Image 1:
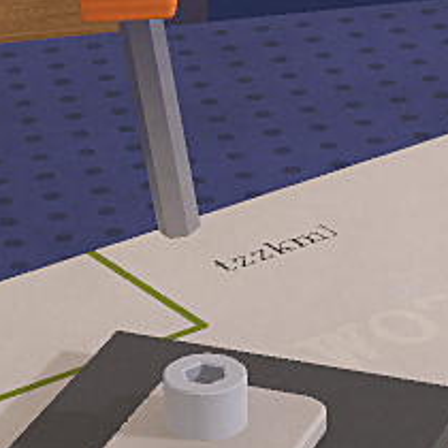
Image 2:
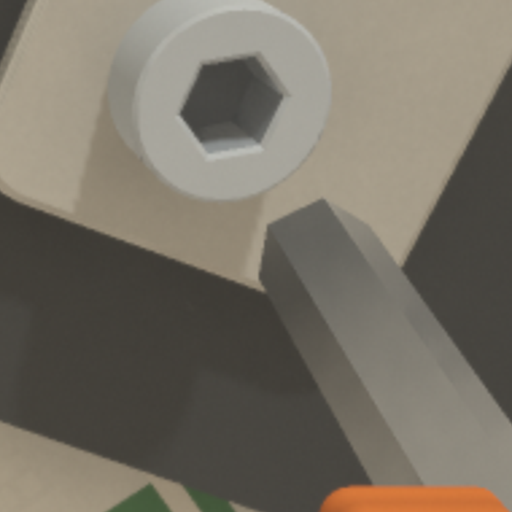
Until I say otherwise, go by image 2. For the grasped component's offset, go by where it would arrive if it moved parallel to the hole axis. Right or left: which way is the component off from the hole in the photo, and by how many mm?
Left, 1.7 mm

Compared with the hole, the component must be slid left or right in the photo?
Right

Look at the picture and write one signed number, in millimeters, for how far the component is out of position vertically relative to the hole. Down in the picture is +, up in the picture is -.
+3.8 mm

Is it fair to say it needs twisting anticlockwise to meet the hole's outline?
No

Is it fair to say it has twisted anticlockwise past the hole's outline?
Yes

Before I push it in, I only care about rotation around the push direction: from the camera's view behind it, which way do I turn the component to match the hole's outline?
Clockwise

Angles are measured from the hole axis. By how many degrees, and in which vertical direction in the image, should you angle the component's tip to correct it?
8° down

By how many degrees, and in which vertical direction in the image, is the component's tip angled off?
8° up

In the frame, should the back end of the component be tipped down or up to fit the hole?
up
